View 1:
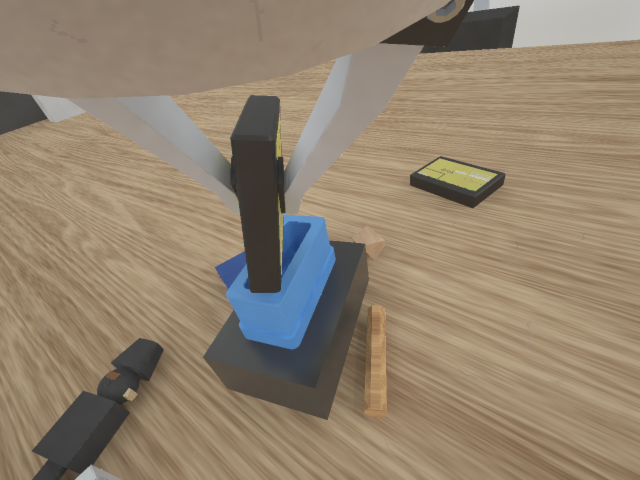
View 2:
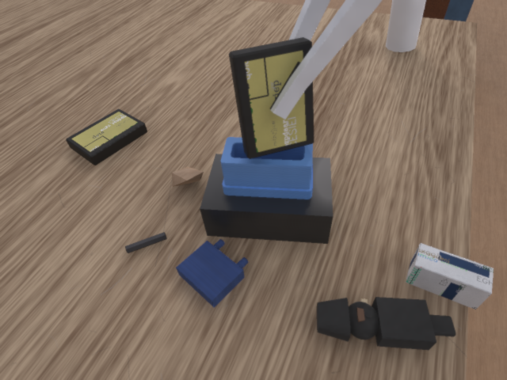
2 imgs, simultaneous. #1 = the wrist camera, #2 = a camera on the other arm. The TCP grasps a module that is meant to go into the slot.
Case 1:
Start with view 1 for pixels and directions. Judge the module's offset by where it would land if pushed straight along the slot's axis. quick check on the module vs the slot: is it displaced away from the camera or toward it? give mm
toward the camera, 7 mm

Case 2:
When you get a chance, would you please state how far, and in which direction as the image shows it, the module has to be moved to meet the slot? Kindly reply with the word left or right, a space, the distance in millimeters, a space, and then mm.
right 7 mm

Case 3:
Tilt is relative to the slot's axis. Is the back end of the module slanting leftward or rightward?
It slants rightward.

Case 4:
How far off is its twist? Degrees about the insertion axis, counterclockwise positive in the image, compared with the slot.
+23.3

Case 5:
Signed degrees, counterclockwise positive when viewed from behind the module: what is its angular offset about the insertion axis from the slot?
+23.3

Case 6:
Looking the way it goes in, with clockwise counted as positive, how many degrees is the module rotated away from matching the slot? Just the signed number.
-23.3
